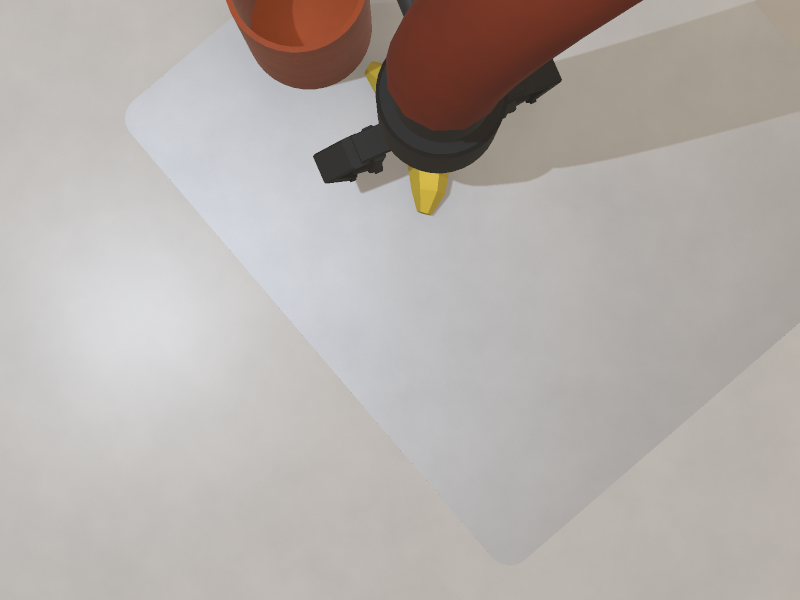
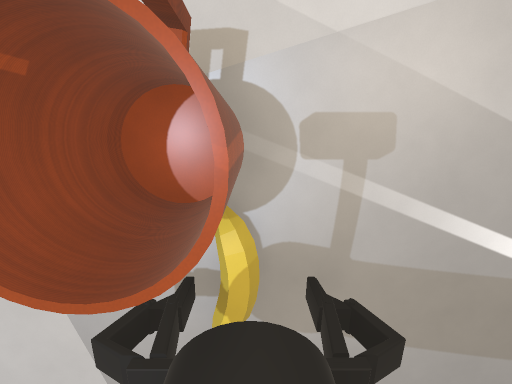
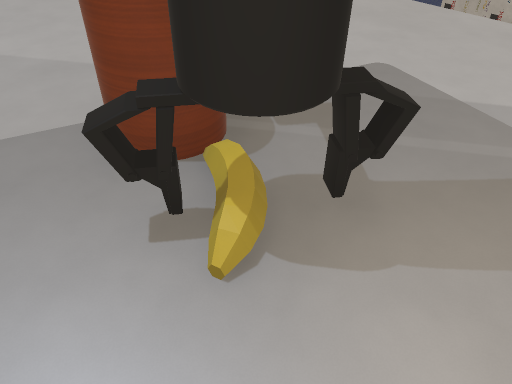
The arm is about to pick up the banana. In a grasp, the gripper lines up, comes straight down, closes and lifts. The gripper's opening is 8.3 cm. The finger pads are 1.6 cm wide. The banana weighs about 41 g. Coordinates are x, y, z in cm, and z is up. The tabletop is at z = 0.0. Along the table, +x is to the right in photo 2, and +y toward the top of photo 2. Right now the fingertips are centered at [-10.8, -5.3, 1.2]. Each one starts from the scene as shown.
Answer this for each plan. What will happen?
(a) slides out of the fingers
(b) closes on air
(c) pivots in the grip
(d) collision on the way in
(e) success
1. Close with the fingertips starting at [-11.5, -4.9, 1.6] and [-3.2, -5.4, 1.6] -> d
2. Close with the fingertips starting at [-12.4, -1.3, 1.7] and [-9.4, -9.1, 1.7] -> d
